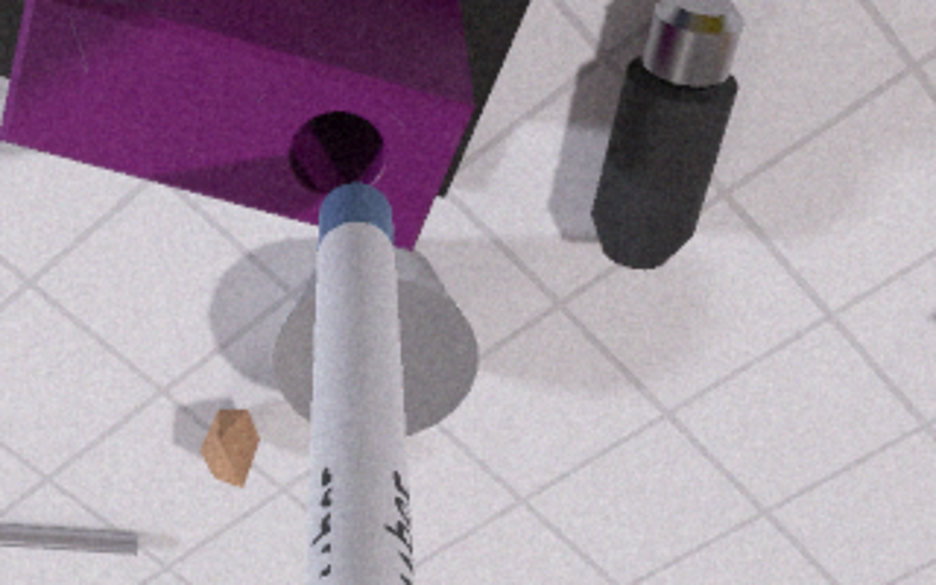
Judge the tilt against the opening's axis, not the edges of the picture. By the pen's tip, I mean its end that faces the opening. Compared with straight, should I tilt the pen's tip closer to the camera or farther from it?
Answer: Closer to the camera.
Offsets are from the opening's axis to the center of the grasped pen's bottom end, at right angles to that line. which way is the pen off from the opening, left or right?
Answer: right
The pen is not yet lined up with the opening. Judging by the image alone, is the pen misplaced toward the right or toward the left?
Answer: Toward the right
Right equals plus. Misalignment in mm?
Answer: 2.7 mm
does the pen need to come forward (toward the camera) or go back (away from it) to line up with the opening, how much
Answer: forward, 1.4 mm
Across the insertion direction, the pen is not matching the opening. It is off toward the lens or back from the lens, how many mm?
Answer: Back from the lens, 1.4 mm.
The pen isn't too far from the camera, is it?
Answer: Yes, it is.
